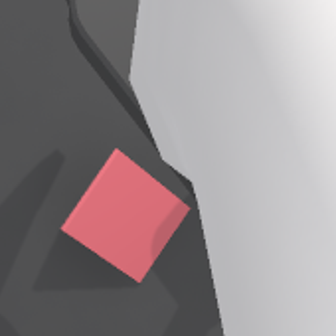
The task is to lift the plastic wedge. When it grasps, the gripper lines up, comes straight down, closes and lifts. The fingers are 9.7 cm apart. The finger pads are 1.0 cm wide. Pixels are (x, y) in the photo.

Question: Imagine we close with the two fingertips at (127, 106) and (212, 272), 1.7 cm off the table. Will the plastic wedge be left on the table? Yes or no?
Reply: Yes
